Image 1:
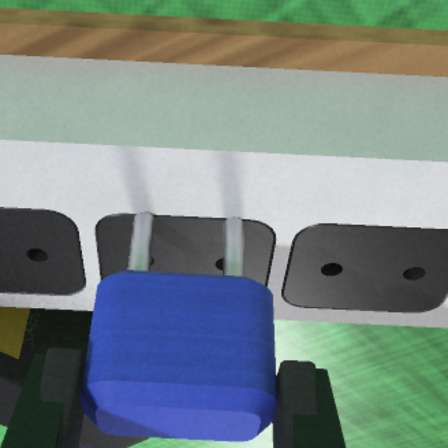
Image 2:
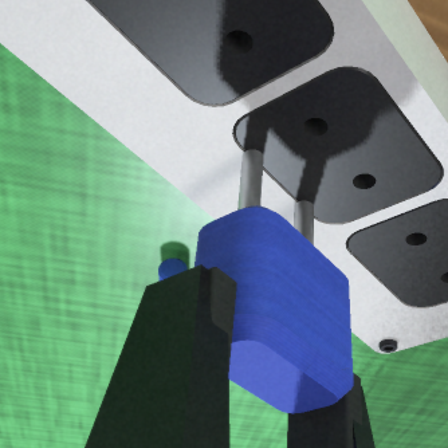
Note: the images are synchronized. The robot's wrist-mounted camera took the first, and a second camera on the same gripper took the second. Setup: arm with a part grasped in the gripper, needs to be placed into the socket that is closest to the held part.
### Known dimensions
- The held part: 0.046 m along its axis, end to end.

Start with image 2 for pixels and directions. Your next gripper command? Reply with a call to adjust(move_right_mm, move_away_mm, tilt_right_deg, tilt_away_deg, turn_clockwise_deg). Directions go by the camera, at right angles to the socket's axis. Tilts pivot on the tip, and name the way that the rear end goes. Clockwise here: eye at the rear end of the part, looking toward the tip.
adjust(12.8, -7.8, 0, 0, -1)

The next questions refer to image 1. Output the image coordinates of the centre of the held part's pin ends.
(189, 220)

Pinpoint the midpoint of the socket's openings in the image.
(184, 262)

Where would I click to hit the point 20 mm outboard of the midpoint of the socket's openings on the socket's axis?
(180, 337)

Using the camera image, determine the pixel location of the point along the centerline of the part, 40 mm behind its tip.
(179, 392)

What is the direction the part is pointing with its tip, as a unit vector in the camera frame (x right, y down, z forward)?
[0.03, -0.78, 0.63]

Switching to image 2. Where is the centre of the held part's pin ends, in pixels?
(279, 181)

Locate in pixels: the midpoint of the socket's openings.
(340, 155)

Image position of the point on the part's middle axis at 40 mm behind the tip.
(273, 349)

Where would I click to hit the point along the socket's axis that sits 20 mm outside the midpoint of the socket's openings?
(343, 232)

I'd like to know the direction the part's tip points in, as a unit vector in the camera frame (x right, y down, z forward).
[0.02, -0.77, 0.64]

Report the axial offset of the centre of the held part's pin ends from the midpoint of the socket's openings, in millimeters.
0.2 mm

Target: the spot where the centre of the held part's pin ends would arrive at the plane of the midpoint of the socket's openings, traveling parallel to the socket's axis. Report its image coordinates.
(279, 180)

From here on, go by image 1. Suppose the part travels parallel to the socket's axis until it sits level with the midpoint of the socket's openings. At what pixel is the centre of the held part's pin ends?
(189, 219)
